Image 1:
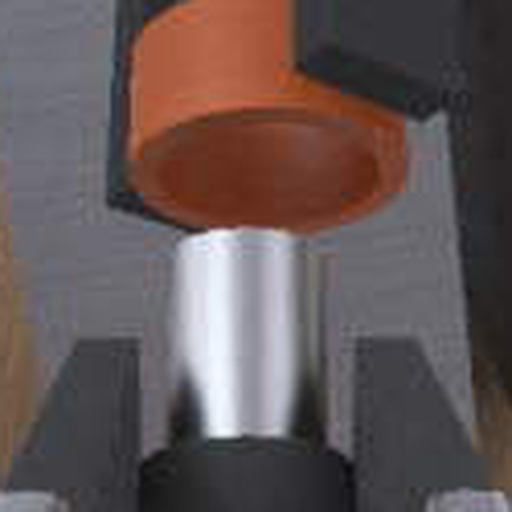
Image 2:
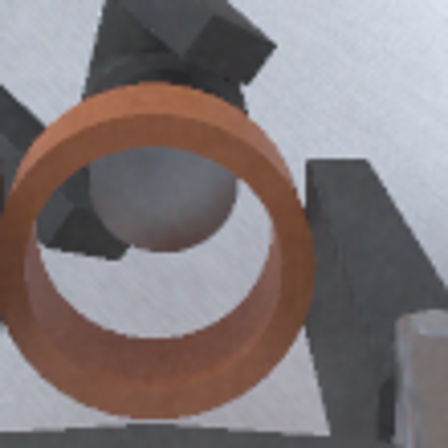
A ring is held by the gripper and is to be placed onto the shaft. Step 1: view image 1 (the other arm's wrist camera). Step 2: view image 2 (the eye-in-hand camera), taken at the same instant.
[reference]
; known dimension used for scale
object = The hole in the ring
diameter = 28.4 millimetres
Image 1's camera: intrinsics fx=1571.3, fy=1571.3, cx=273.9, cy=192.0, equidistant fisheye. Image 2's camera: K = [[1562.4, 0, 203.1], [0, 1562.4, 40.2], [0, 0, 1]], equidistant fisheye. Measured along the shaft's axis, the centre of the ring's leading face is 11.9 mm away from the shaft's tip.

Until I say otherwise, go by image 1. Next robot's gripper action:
It's lined up and straight, so push it straight on.
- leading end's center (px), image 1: x=269, y=177
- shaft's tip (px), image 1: x=246, y=261
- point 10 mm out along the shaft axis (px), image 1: x=246, y=189
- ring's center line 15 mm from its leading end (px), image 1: x=268, y=76
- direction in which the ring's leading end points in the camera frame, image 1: [0.01, 0.89, -0.45]
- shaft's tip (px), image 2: x=164, y=181
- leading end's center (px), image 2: x=154, y=228
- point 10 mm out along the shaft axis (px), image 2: x=164, y=202
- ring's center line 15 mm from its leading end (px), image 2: x=153, y=265
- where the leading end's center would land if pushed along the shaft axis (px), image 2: x=154, y=201
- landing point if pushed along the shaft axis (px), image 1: x=270, y=263
